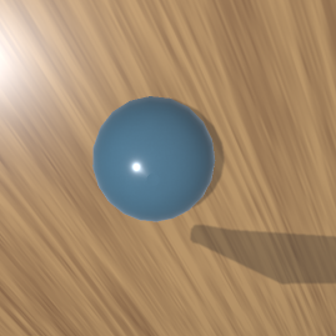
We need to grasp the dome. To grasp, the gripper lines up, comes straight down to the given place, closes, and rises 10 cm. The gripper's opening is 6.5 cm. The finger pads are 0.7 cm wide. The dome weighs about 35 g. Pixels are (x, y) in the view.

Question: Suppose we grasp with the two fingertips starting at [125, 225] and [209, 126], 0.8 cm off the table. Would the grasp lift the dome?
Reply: Yes
